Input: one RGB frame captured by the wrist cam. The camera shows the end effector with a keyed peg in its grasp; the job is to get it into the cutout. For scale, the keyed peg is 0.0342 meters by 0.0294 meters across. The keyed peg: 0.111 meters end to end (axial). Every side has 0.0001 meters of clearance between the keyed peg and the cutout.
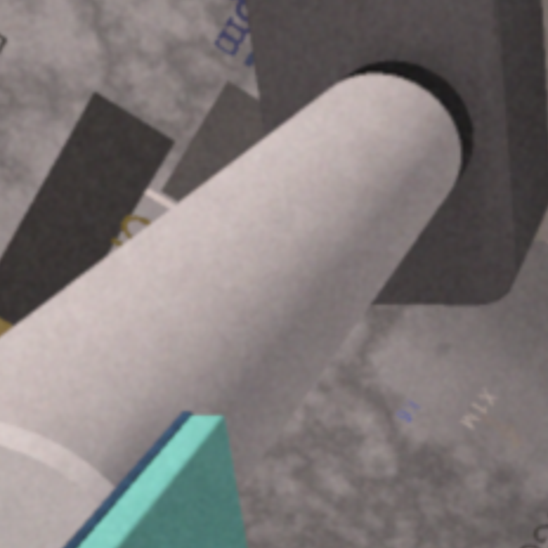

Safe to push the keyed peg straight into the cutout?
Yes. It's lined up and straight, so guide it straight in.
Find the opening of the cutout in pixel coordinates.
[399, 132]
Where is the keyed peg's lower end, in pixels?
[385, 146]
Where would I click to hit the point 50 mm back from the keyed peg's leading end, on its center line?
[273, 262]
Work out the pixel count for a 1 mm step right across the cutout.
5.0
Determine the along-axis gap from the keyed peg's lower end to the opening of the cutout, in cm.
0.86 cm
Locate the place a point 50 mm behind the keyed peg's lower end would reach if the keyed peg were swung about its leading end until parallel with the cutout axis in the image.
[271, 261]
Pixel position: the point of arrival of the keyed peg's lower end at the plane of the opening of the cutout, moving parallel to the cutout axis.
[399, 132]
